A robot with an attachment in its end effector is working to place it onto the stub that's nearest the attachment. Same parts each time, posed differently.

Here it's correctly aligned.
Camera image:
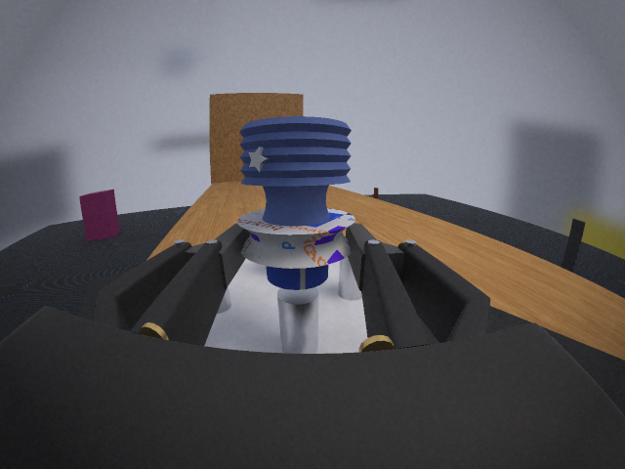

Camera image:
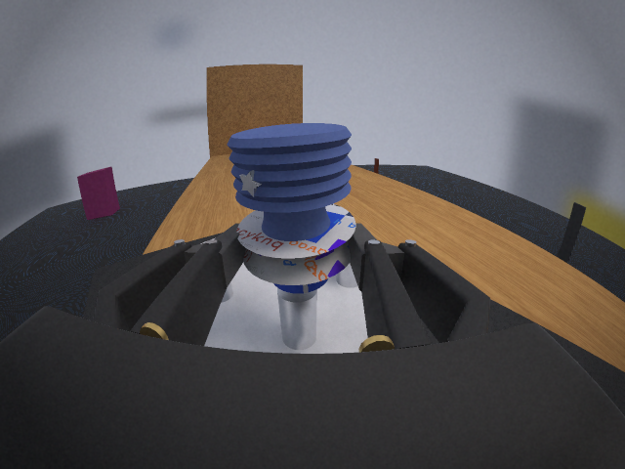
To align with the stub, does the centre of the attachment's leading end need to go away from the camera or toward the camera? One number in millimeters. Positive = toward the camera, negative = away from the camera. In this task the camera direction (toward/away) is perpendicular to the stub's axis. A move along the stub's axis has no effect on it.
-0.2

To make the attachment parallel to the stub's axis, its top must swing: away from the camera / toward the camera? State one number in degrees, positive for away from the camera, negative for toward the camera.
+6
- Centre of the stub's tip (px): [297, 289]
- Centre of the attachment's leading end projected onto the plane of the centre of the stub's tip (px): [300, 289]

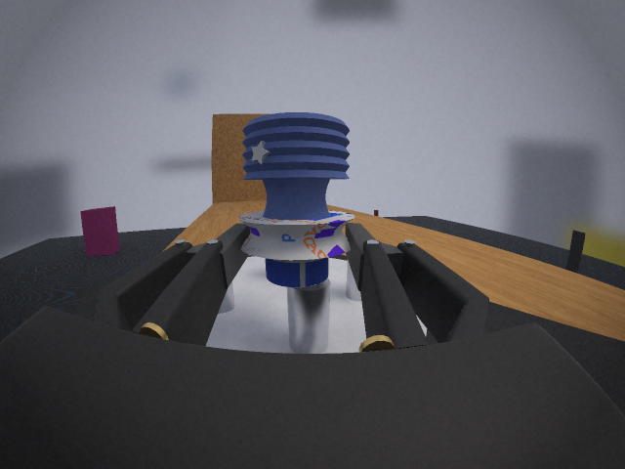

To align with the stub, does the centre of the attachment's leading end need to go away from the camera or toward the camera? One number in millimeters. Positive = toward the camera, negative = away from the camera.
+0.6

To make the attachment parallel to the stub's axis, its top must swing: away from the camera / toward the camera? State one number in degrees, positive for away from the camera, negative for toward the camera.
0
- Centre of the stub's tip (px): [308, 281]
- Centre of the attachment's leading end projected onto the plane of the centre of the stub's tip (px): [297, 281]
